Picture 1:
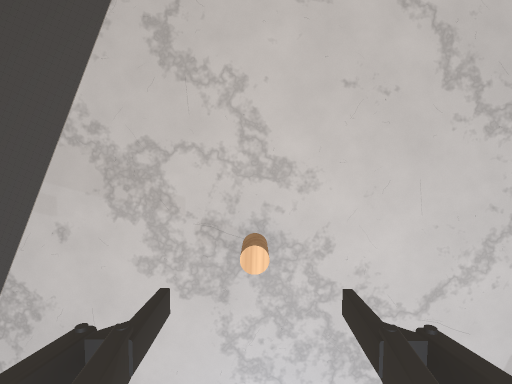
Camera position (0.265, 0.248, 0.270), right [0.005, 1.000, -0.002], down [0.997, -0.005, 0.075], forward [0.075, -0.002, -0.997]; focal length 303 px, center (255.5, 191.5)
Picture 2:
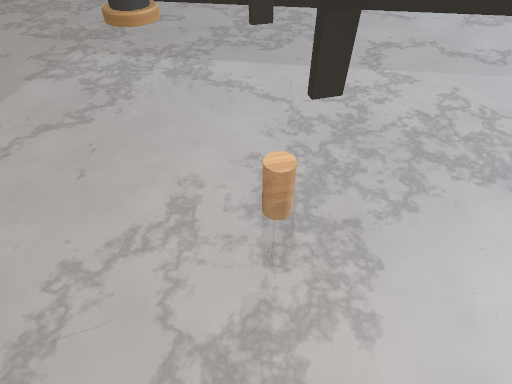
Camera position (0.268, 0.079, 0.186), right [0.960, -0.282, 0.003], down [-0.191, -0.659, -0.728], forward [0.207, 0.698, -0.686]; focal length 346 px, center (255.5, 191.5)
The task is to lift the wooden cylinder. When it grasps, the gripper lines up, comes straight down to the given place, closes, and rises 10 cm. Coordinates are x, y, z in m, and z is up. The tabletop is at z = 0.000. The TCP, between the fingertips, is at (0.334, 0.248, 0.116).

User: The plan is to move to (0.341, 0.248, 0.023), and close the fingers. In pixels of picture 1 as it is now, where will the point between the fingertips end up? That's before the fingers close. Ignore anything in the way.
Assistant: (256, 261)

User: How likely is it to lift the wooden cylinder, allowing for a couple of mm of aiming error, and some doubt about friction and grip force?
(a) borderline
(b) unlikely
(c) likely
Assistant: c

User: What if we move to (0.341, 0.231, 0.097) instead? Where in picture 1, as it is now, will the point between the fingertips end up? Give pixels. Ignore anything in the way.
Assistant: (228, 298)

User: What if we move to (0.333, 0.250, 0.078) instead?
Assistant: (259, 274)

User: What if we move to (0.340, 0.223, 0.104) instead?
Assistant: (211, 302)

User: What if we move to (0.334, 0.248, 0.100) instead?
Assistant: (256, 289)

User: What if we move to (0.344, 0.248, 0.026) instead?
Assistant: (256, 265)

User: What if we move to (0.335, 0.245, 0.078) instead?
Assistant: (251, 276)
